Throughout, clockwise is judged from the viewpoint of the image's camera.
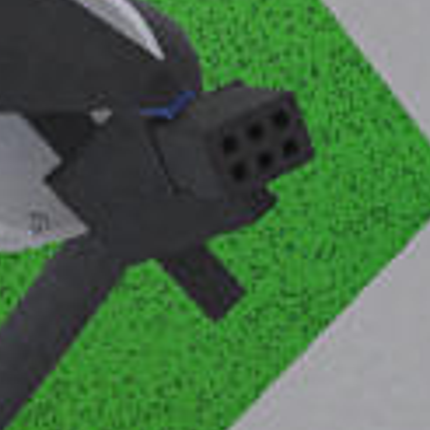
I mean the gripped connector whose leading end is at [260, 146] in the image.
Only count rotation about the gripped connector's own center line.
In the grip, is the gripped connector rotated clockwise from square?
yes

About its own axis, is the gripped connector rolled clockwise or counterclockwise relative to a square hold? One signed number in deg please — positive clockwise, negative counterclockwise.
19
